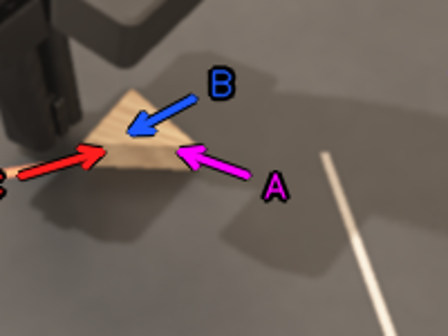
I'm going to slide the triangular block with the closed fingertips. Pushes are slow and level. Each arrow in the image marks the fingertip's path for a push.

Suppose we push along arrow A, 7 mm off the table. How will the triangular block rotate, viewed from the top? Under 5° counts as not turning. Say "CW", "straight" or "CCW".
straight
